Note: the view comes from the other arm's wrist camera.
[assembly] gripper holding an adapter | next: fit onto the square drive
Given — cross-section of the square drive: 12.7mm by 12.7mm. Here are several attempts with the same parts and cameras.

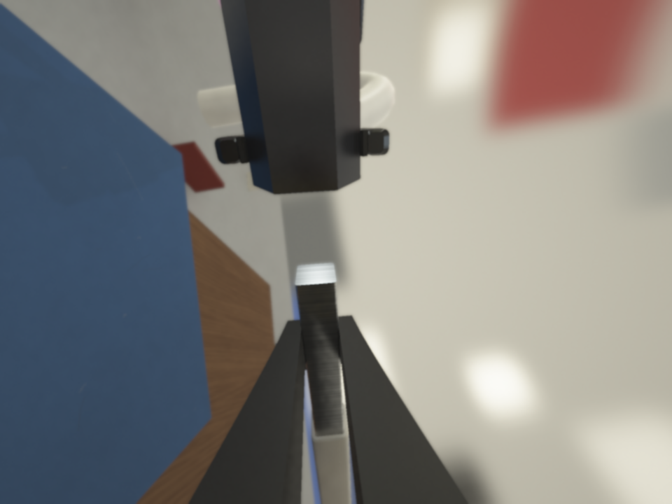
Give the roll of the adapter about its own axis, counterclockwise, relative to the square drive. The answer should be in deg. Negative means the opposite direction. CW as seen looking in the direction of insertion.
0
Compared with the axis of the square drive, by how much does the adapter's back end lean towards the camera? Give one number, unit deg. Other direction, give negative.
0
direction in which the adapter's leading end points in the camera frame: [0.05, 0.91, 0.41]

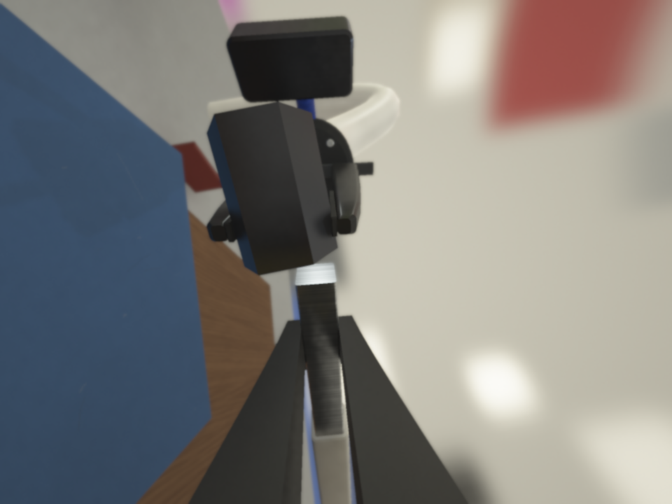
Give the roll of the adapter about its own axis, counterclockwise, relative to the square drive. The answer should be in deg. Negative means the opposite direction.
1
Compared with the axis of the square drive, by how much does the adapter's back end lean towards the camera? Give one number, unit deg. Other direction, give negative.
-13
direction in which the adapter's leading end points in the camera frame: [0.19, 0.96, 0.21]

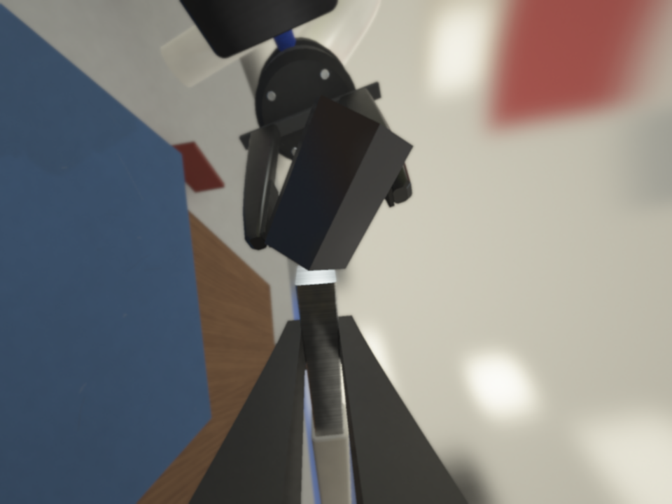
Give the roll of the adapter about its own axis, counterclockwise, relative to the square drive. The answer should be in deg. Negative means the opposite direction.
-25
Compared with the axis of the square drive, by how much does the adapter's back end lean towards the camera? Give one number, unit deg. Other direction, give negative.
4
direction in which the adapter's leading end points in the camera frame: [-0.42, 0.83, 0.38]

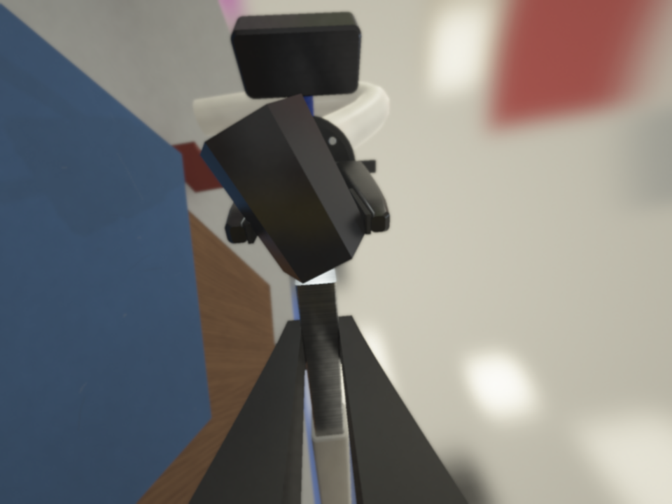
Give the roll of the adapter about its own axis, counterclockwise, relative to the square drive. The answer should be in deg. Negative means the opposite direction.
1
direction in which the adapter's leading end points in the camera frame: [0.46, 0.79, 0.40]

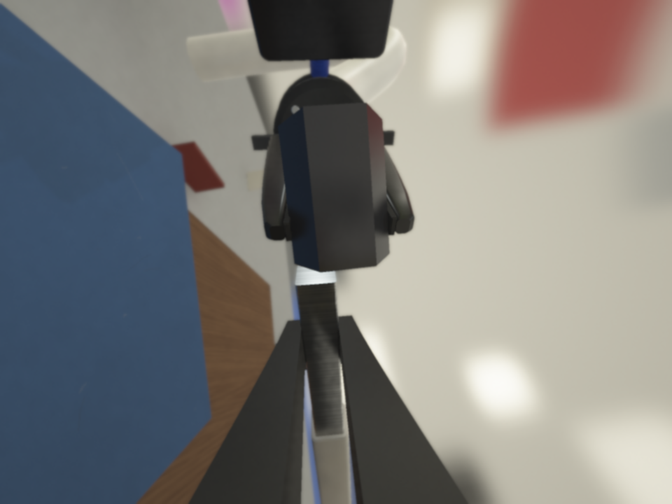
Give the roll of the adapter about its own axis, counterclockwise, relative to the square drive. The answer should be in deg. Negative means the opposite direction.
2
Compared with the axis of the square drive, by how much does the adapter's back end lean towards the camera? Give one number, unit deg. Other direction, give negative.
-15
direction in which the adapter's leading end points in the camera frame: [0.09, 0.98, 0.16]

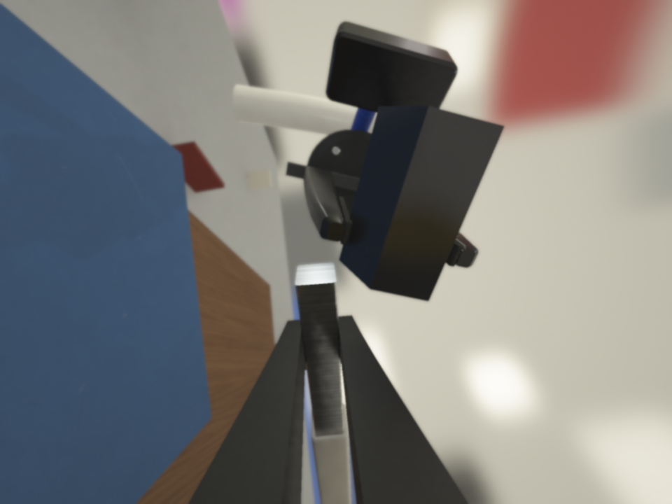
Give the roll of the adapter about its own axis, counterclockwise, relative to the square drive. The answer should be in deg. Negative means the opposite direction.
-5
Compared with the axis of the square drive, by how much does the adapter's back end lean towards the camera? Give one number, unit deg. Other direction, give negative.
-4
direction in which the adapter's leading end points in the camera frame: [-0.22, 0.91, 0.36]

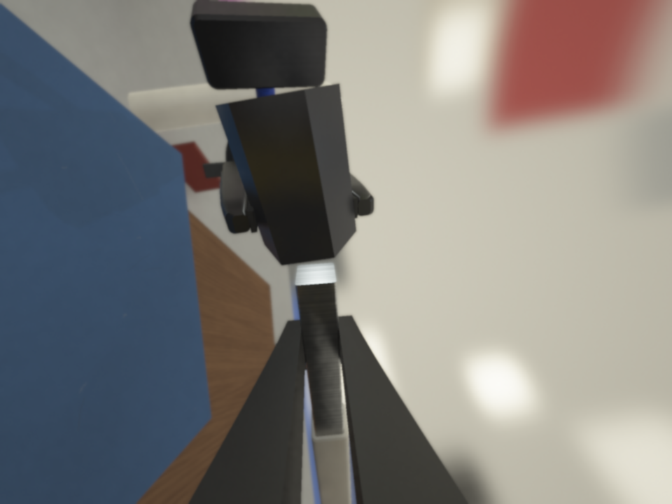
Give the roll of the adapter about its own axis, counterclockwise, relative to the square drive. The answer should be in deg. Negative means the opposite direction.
-3
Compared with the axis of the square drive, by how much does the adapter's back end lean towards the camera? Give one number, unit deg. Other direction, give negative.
7
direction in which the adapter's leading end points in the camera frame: [0.15, 0.83, 0.53]

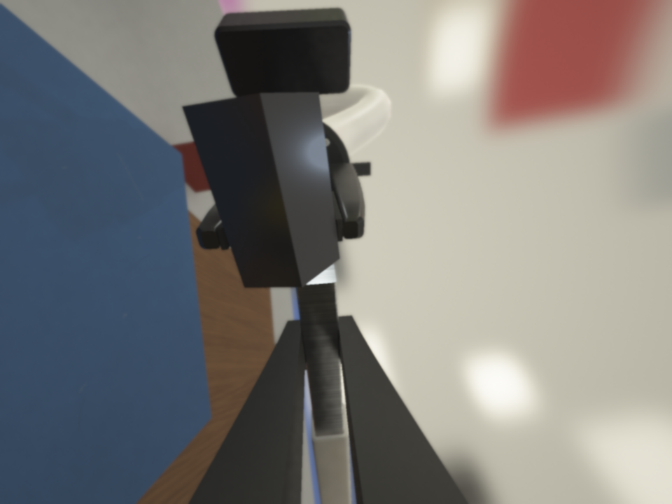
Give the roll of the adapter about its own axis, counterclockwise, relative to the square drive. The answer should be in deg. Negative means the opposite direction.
-12
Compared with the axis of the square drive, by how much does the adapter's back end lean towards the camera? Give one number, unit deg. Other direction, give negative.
2
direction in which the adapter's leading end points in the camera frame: [0.12, 0.89, 0.45]
